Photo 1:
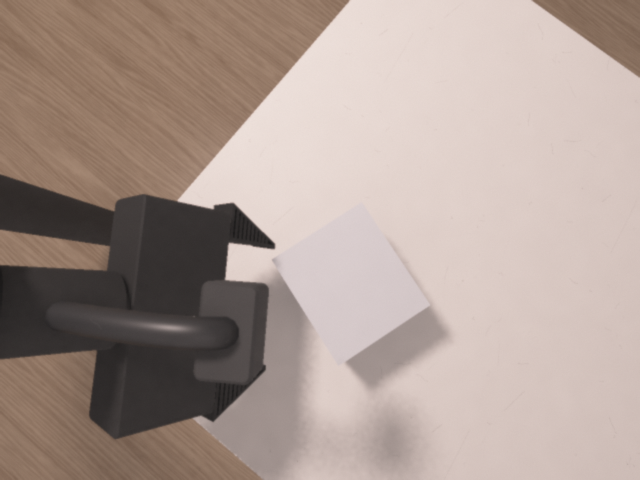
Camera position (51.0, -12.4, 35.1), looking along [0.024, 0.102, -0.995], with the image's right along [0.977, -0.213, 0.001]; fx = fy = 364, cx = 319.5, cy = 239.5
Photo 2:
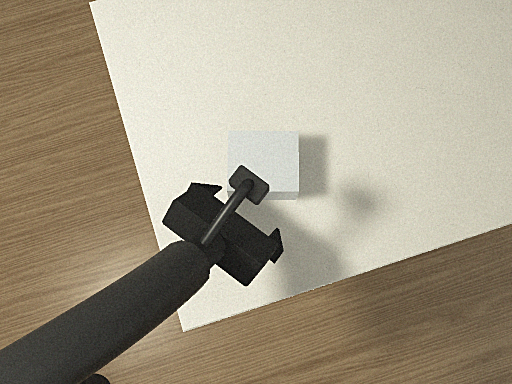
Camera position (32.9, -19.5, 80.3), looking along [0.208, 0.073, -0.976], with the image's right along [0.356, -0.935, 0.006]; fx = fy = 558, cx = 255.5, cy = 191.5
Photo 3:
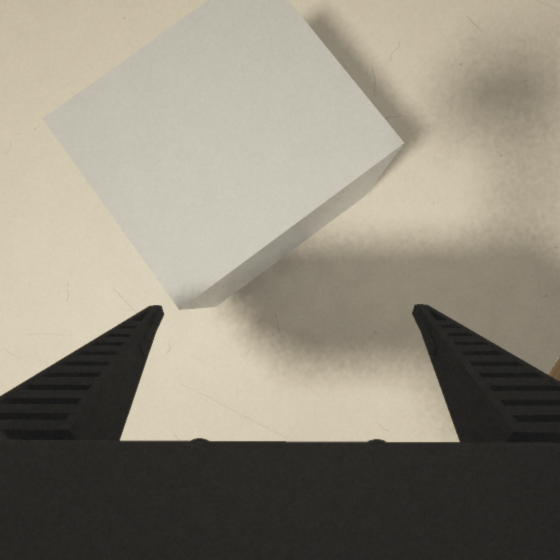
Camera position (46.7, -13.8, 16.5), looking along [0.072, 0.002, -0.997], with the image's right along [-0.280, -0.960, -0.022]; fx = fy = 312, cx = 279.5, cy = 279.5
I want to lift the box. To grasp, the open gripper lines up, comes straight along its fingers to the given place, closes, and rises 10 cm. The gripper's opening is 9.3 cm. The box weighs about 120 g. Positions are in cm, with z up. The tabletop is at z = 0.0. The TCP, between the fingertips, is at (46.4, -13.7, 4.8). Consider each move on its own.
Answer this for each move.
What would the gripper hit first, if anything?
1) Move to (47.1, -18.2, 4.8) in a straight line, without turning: The box
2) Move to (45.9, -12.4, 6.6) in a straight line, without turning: Nothing
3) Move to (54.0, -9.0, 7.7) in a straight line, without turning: Nothing
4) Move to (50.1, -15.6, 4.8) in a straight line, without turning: The box
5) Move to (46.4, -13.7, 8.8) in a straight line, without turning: Nothing
